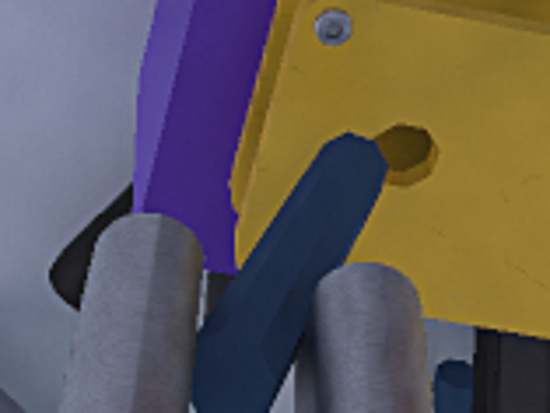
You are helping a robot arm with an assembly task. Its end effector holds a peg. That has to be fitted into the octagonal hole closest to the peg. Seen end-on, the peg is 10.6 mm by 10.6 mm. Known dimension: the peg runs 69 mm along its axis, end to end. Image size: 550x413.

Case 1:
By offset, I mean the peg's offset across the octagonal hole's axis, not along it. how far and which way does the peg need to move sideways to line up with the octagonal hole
8.2 mm right
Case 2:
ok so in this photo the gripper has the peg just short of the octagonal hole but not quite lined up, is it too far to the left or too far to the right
too far to the left
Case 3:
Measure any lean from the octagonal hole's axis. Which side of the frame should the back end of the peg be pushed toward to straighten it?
Right
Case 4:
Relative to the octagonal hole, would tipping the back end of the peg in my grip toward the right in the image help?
Yes
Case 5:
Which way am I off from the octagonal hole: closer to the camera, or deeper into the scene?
Closer to the camera.
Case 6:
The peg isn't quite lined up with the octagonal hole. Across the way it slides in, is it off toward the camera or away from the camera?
toward
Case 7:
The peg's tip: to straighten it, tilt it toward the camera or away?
Toward, by 15.3°.
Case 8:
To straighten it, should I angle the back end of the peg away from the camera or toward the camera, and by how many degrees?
Away from the camera, 15.3 degrees
